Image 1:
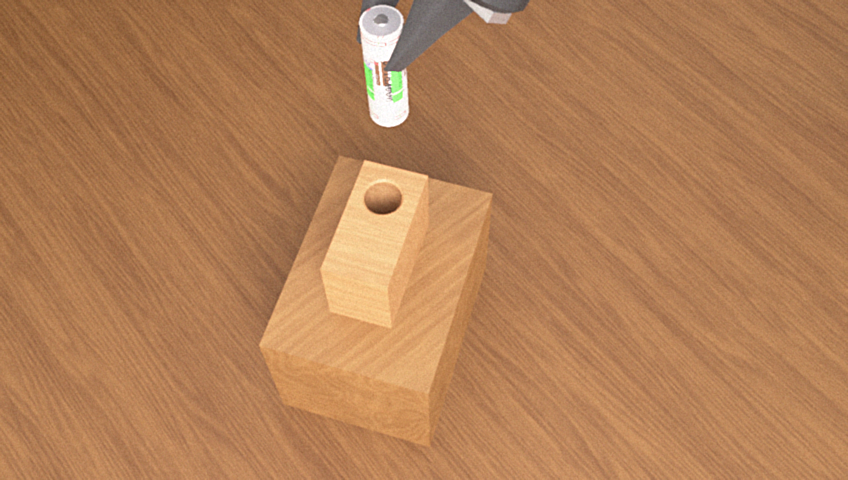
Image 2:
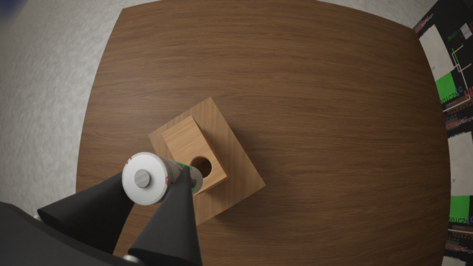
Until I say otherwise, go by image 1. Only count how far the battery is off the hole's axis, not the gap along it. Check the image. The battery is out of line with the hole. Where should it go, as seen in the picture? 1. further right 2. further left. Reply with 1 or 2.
2
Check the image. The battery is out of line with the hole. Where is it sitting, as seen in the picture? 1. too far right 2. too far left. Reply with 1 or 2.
1
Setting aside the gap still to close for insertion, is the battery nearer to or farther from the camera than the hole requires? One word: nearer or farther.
farther
